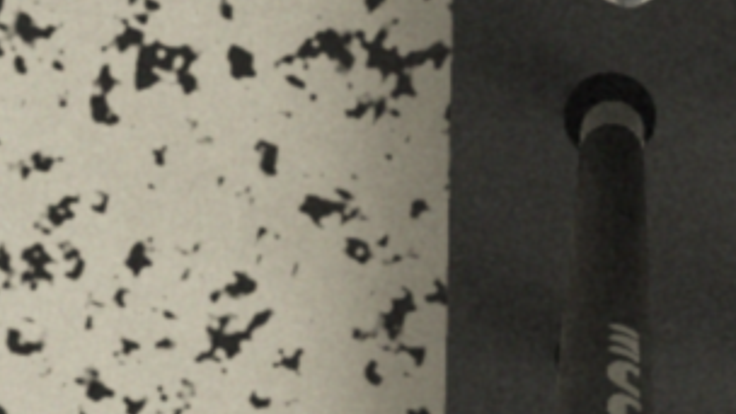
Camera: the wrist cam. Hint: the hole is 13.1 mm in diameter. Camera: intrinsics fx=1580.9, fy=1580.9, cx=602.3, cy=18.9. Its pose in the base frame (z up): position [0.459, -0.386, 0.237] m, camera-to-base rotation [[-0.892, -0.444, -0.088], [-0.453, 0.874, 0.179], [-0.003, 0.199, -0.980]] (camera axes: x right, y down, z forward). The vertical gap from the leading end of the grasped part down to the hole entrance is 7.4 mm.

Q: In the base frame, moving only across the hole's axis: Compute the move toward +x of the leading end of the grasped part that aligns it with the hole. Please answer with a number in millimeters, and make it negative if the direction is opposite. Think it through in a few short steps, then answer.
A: Move to the right ≈ -0.4 mm, along [-0.89, -0.45, 0.00]
Move toward the bottom of the picture ≈ 0.4 mm, along [-0.45, 0.89, 0.00]
x: -0.4 × -0.89 + 0.4 × -0.45 = 0.2 mm
Final answer: 0.2
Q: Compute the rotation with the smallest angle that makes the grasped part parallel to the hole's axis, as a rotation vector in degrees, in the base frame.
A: [0, -1, 0]
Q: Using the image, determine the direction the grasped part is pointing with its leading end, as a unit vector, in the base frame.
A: [-0.01, 0.00, -1.00]
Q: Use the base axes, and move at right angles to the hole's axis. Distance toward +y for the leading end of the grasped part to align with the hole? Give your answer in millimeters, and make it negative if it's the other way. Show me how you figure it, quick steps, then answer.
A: Move to the right ≈ -0.4 mm, along [-0.89, -0.45, 0.00]
Move toward the bottom of the picture ≈ 0.4 mm, along [-0.45, 0.89, 0.00]
y: -0.4 × -0.45 + 0.4 × 0.89 = 0.5 mm
Final answer: 0.5
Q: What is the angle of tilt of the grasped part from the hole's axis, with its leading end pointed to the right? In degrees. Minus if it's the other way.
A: 1
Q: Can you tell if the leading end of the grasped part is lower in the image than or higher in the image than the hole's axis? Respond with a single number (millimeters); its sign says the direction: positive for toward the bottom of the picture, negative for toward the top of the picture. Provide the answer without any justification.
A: -0.4
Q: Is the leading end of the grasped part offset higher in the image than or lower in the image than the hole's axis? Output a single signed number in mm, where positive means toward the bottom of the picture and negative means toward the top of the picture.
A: -0.4
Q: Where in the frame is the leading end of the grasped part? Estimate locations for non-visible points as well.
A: (612, 128)
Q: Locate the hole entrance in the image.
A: (609, 117)
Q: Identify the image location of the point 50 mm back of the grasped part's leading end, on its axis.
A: (609, 254)
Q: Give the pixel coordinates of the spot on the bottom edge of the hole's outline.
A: (609, 162)
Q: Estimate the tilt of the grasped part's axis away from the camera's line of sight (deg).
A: 15°
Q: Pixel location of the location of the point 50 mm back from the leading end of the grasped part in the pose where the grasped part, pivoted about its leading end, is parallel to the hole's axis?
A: (614, 257)
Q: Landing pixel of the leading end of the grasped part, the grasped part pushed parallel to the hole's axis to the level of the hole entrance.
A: (612, 114)
